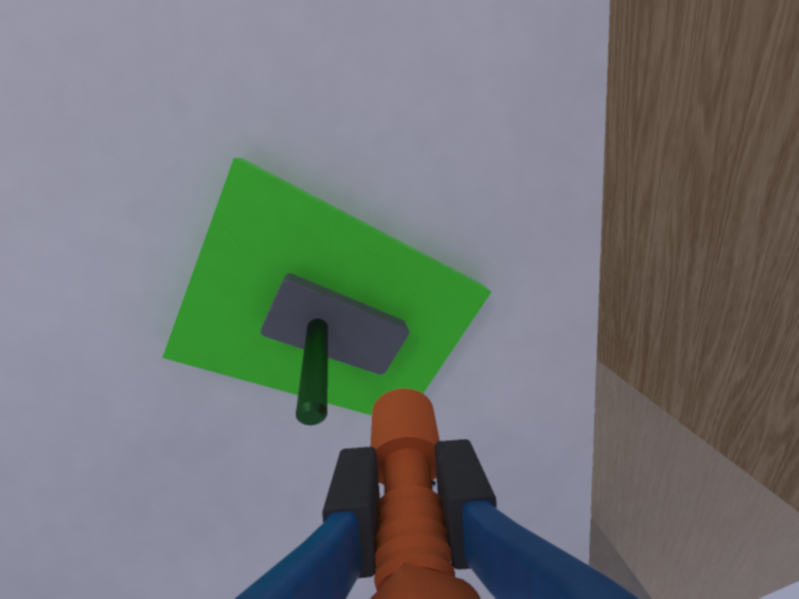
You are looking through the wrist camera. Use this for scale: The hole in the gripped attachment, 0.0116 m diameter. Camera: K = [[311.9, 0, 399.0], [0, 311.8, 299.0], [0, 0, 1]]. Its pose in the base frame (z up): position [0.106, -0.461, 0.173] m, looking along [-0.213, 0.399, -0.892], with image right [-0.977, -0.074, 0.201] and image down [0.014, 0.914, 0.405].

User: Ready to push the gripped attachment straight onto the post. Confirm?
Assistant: Not yet. Swing the gripped attachment's tail end 9.1° to the right, pivoting on its leading end. Move the gripped attachment 31.1 mm to the left and 2.9 mm toward the viewer. Then guide it straight on.

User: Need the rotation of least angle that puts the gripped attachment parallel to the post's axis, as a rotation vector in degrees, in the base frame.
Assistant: [0, -9, 0]

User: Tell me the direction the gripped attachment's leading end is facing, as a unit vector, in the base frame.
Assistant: [-0.16, 0.00, -0.99]

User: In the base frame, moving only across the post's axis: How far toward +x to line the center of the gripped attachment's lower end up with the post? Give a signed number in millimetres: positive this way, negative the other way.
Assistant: 31.2

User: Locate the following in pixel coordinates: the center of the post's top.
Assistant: [311, 418]

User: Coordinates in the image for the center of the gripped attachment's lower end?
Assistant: [402, 412]

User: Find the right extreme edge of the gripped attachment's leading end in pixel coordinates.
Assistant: [433, 410]

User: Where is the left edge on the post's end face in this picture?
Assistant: [301, 419]

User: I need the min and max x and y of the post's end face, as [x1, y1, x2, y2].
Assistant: [301, 410, 321, 425]

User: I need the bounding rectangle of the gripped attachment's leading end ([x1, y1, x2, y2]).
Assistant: [372, 388, 433, 435]

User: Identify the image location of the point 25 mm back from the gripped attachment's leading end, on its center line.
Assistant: [407, 478]

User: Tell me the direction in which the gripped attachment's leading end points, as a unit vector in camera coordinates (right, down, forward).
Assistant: [-0.04, -0.40, 0.92]

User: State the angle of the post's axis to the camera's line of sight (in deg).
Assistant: 44.1

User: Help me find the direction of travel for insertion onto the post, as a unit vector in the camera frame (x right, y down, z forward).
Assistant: [-0.20, -0.41, 0.89]

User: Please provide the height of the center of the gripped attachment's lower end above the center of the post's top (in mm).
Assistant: 1.8

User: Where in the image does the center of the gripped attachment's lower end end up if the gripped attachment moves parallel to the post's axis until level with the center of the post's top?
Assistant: [401, 408]
